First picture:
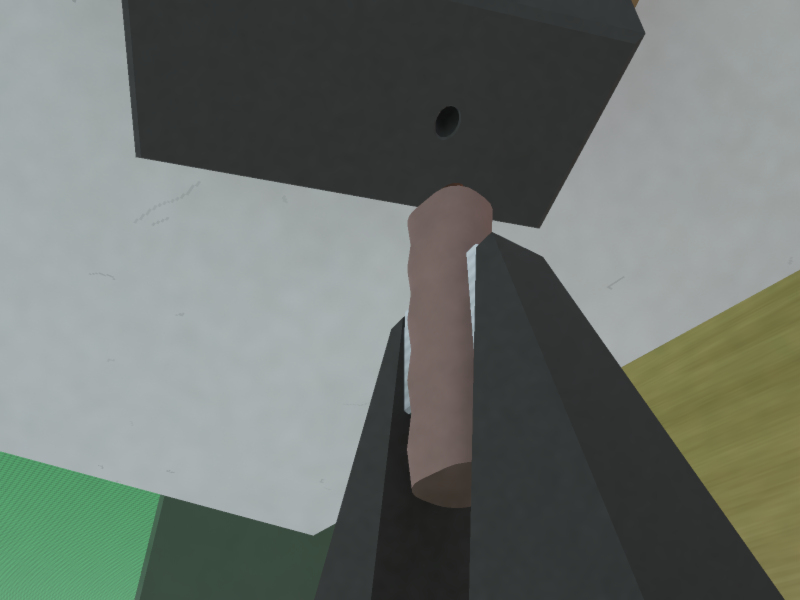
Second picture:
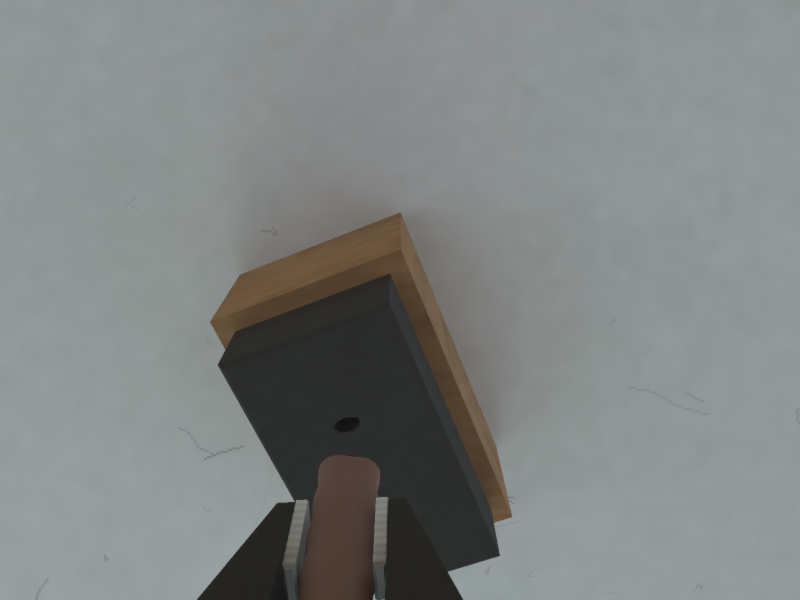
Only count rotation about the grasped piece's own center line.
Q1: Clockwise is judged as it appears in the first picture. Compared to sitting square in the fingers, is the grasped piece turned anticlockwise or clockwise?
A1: Clockwise
